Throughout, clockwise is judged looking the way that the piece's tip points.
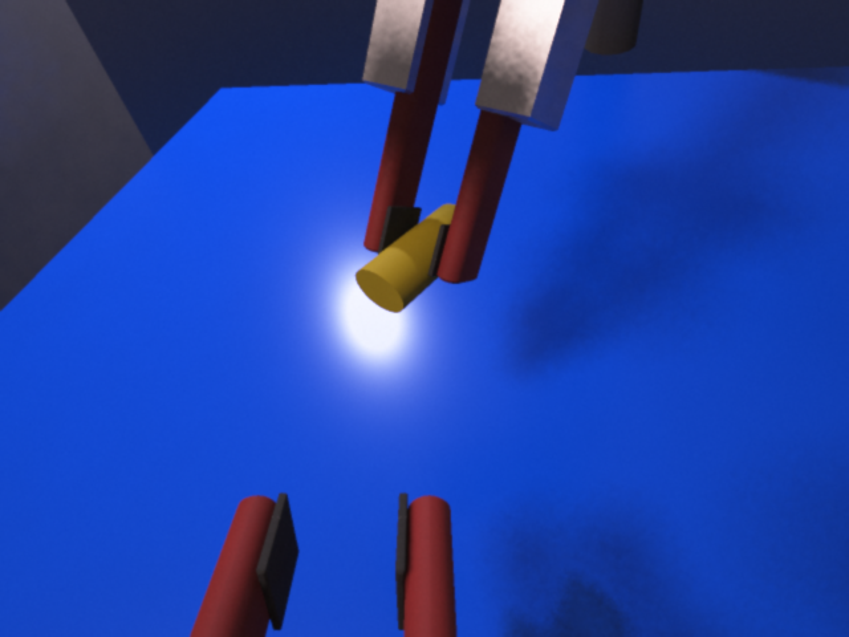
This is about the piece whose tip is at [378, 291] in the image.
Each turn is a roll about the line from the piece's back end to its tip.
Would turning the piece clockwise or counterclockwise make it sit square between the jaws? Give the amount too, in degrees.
clockwise, 15°
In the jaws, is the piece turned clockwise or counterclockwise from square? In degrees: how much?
counterclockwise, 15°
